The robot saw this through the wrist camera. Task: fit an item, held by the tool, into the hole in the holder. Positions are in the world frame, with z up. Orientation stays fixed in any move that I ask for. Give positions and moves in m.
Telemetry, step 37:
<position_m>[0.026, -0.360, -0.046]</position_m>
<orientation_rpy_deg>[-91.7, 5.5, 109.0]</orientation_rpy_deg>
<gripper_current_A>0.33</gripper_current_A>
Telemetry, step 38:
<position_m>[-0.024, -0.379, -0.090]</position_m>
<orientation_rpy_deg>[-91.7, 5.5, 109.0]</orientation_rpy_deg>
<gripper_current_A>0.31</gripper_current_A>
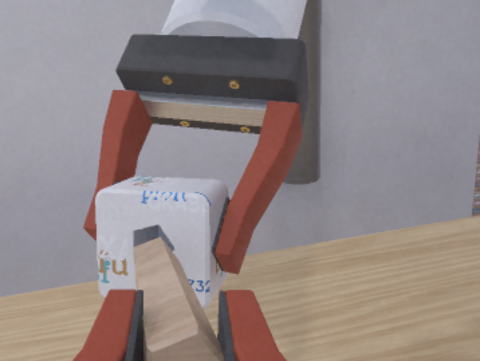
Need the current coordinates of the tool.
[-0.024, -0.379, -0.090]
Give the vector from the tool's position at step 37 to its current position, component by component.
[-0.050, -0.019, -0.044]
